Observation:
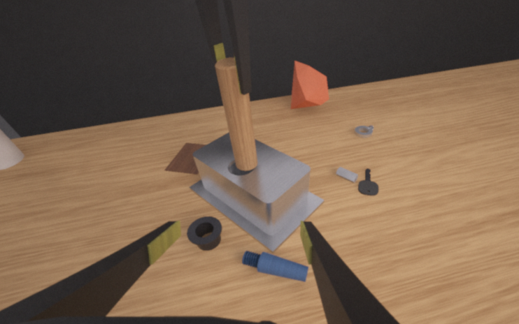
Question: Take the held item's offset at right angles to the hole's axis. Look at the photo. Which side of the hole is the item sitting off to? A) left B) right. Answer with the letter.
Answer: B

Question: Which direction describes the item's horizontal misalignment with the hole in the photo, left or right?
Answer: Right

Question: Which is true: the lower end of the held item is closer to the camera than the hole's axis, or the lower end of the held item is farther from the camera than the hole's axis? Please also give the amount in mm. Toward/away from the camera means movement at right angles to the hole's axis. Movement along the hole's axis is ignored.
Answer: farther, 2 mm

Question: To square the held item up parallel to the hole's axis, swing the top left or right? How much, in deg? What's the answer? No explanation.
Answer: 0°

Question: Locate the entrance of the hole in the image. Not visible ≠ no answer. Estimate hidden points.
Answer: (241, 166)

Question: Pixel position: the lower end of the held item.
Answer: (247, 164)

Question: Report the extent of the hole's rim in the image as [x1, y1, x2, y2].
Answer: [229, 158, 253, 174]

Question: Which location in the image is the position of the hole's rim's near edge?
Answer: (242, 174)

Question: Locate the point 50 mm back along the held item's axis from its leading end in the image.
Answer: (240, 127)

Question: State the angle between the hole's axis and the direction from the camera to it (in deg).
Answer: 51°

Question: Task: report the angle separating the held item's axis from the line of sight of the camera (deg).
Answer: 52°
